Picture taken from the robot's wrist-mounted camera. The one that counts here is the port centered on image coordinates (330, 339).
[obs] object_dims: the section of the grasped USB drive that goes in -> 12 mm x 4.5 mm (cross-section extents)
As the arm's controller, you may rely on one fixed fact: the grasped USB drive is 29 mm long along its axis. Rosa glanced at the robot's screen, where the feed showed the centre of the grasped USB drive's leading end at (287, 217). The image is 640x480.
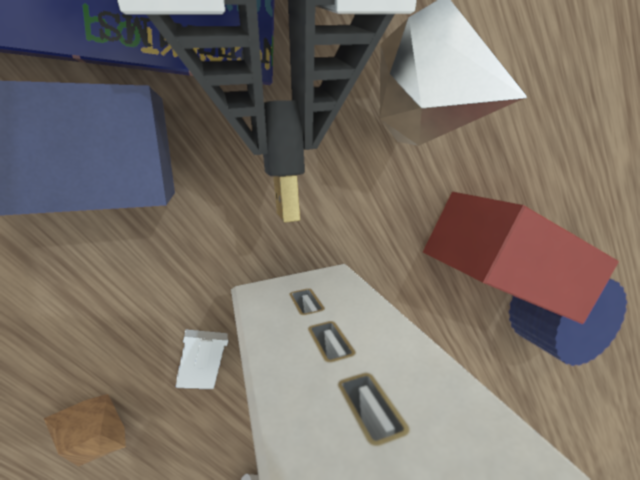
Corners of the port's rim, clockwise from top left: (310, 327), (331, 322), (353, 353), (328, 360)
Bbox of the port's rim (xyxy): [310, 322, 353, 360]
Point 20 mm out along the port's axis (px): (322, 251)
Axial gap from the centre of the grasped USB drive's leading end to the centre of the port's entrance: 20.6 mm
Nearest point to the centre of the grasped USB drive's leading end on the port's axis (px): (321, 248)
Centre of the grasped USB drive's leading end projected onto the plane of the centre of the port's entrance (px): (296, 284)
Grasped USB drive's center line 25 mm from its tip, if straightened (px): (276, 122)
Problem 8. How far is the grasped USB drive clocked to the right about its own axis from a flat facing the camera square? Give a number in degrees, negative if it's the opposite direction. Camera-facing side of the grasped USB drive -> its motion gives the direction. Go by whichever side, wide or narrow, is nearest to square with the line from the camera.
10
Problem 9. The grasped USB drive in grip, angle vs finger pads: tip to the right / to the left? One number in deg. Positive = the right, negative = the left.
-2
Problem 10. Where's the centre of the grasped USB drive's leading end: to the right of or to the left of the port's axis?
Left
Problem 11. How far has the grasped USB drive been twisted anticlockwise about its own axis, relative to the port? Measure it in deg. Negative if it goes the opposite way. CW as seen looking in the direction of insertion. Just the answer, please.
-2
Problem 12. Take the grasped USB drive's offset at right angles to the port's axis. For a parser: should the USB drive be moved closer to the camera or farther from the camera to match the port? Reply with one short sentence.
It should be moved closer to the camera.
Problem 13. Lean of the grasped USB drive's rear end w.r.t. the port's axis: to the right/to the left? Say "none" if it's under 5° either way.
none
